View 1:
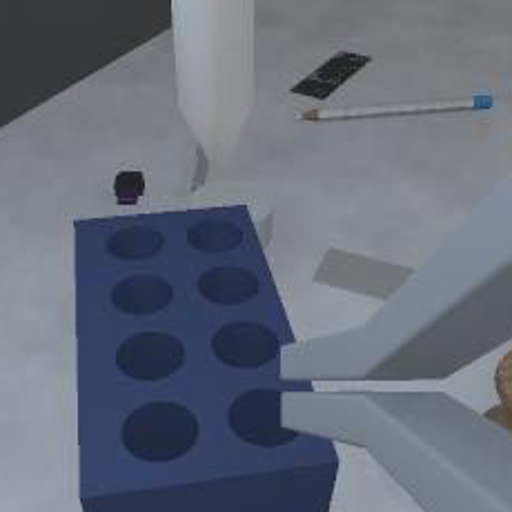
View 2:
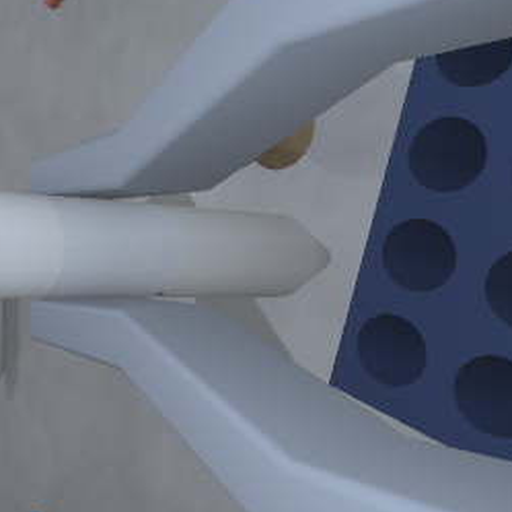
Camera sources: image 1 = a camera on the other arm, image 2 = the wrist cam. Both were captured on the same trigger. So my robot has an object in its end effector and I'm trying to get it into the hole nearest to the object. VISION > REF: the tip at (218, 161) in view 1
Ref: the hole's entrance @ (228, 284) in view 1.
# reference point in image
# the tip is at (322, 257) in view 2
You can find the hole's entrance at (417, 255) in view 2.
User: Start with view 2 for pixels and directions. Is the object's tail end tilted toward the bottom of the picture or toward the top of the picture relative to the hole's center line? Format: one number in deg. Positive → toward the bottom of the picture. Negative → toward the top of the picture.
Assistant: -1.3
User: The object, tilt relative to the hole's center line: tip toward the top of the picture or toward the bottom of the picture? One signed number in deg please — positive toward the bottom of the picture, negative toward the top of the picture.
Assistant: 1.3
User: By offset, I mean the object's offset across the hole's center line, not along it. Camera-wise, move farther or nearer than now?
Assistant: Farther
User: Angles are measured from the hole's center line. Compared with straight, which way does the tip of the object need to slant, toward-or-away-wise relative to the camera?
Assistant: Toward the camera
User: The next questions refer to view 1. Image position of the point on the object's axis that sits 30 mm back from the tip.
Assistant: (214, 53)
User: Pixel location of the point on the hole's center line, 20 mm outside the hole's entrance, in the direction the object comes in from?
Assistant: (229, 234)
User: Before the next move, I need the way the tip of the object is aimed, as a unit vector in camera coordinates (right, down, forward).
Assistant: [0.03, 0.68, 0.74]
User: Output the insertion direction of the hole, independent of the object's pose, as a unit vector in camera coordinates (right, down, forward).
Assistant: [0.00, 0.71, 0.71]
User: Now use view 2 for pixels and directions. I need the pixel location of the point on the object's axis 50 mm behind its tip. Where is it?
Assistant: (177, 251)
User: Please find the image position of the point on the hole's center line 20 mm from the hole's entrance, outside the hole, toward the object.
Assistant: (372, 255)
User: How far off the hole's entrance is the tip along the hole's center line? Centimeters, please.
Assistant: 4.50 cm
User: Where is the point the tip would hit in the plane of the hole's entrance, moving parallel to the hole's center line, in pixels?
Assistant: (429, 257)
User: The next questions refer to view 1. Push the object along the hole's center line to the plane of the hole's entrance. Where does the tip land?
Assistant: (218, 286)
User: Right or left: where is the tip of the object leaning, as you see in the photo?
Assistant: right
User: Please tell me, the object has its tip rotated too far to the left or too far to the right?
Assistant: Too far to the right.
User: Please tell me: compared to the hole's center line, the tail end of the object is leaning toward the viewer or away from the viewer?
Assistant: Toward
